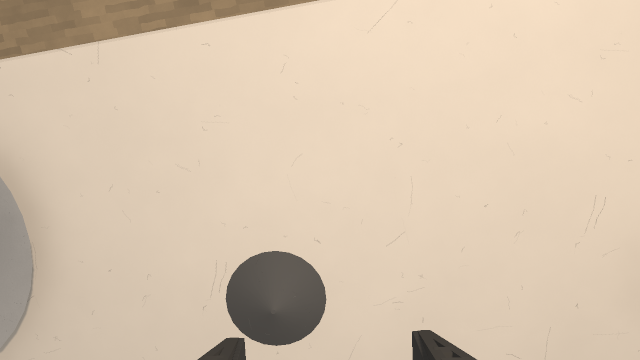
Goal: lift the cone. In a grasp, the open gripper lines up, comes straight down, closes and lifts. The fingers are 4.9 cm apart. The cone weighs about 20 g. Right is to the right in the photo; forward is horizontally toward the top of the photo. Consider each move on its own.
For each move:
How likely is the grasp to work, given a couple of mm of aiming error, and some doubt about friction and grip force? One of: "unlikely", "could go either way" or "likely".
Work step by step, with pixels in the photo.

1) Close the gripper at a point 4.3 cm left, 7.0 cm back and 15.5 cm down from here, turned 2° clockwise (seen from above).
Open fingertips: (217, 325) and (293, 324)
Their height above the table: 0.8 cm
Way in: a finger hits the cone at (294, 319).
Answer: unlikely

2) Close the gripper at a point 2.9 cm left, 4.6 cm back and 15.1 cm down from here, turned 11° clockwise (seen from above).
Open fingertips: (236, 285) and (315, 296)
Their height above the table: 1.3 cm
Way in: clear.
The fingers overlap it by 0.3 cm from their tips.
They meet a corner or a slope.
That's too steep for friction to hold.
Answer: unlikely
